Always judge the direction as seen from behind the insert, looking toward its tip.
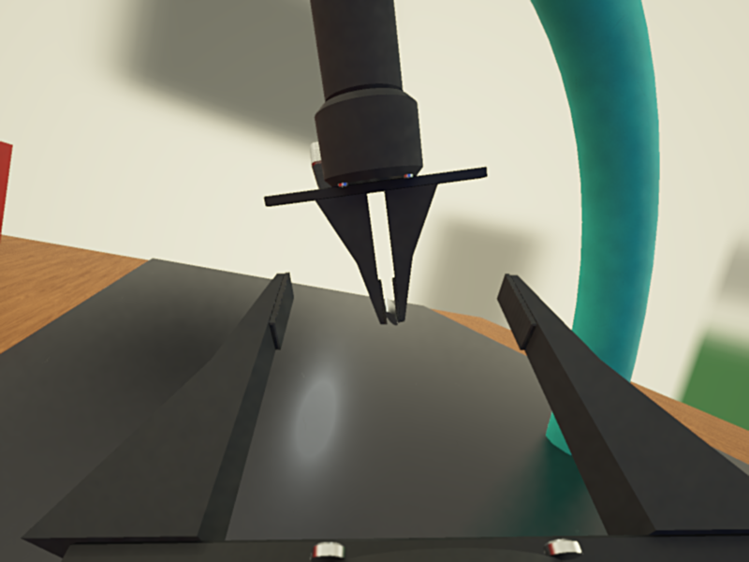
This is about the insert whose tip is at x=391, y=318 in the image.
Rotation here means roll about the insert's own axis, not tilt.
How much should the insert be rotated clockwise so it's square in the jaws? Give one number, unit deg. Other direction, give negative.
-31
